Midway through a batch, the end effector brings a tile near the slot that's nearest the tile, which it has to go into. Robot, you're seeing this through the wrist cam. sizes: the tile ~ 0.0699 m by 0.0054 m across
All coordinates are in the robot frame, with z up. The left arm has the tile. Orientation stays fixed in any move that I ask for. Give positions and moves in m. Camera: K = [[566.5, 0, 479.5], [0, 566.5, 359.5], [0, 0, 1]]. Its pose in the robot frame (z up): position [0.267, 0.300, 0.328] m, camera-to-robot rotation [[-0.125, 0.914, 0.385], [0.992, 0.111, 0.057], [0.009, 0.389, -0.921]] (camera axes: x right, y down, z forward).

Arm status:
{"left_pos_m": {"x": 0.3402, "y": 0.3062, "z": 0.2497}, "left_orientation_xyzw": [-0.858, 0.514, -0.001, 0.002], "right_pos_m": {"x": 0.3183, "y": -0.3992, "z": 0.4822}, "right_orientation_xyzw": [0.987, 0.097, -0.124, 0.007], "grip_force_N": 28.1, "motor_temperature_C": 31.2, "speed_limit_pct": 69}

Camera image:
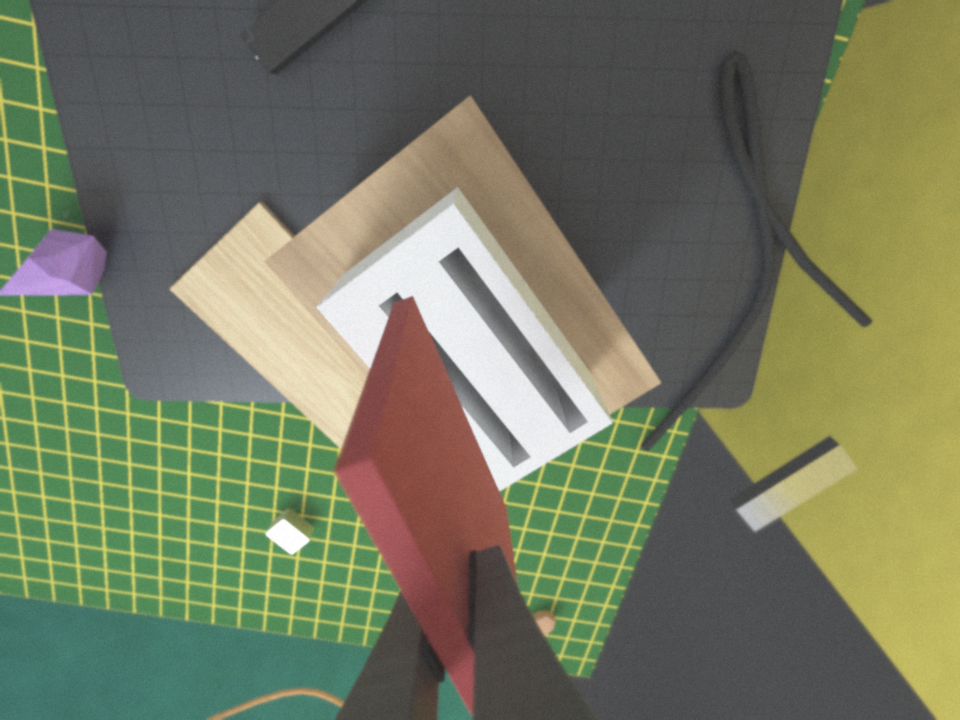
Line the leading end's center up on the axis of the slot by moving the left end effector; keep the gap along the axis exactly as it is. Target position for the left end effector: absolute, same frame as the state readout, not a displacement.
{"x": 0.3439, "y": 0.3074, "z": 0.2497}

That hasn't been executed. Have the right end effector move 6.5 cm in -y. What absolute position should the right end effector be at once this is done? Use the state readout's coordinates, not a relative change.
{"x": 0.3183, "y": -0.4642, "z": 0.4822}

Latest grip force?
28.1 N
